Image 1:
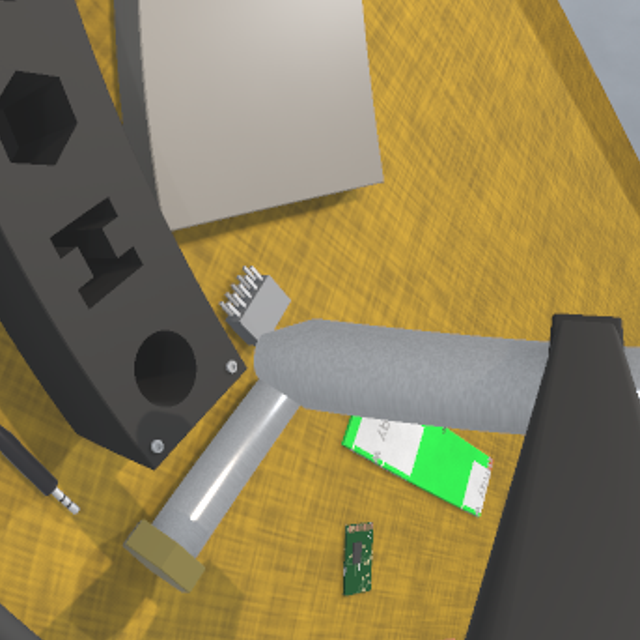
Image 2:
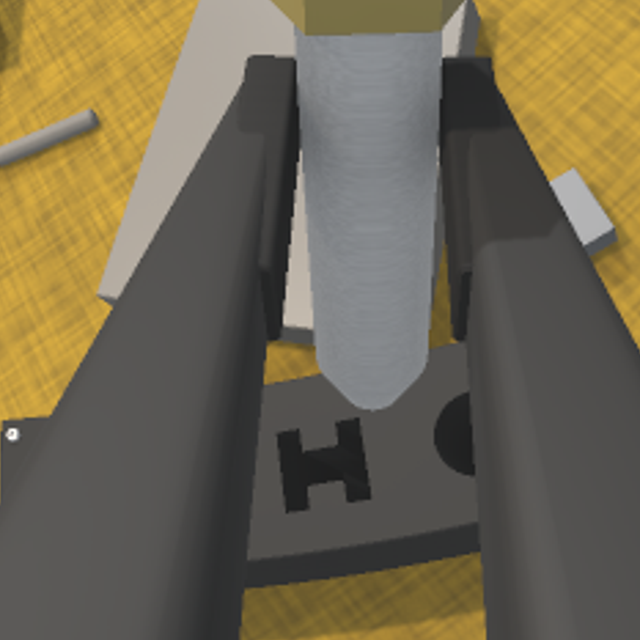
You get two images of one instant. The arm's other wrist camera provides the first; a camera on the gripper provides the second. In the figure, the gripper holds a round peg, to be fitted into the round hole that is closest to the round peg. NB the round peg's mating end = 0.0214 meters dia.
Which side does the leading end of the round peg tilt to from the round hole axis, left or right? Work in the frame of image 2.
Left

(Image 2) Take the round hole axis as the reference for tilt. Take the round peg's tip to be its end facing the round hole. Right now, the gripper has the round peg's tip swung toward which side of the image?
Left

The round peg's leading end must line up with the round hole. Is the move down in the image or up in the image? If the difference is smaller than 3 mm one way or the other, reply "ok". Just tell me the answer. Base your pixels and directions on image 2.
ok

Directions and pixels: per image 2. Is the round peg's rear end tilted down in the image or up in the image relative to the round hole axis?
Up

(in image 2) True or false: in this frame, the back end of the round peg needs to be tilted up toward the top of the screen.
False
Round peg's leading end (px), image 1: (263, 356)
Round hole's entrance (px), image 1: (166, 369)
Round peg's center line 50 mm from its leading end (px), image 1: (467, 382)
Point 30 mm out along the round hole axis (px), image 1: (221, 380)
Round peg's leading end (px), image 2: (372, 387)
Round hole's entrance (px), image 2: (479, 432)
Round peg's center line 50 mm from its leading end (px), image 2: (370, 223)
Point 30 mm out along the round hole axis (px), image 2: (452, 407)
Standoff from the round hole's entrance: 55.6 mm
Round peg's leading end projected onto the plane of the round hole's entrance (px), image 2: (438, 439)
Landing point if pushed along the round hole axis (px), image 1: (150, 339)
